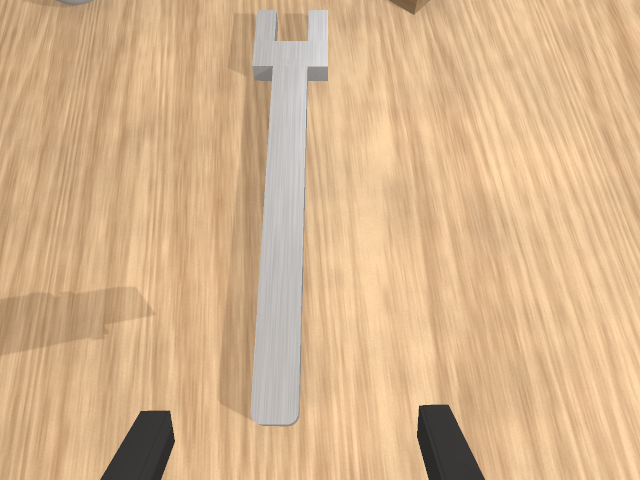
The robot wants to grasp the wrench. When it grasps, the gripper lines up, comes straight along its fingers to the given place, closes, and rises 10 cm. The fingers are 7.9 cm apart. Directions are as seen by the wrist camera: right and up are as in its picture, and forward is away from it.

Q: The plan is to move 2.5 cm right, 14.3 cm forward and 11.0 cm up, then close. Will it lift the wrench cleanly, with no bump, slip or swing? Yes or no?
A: No

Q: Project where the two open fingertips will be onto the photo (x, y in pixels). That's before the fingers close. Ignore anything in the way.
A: [284, 159] and [410, 156]

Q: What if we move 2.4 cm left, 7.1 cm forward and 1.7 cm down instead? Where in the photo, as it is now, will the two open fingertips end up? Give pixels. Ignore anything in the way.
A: [168, 404] and [336, 400]

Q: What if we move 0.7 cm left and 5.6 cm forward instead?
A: [197, 376] and [376, 372]

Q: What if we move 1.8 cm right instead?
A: [230, 426] and [474, 420]

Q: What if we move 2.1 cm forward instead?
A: [190, 403] and [406, 399]

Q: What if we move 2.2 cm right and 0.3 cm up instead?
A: [241, 416] and [486, 410]

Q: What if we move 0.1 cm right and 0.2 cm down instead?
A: [174, 432] and [419, 427]
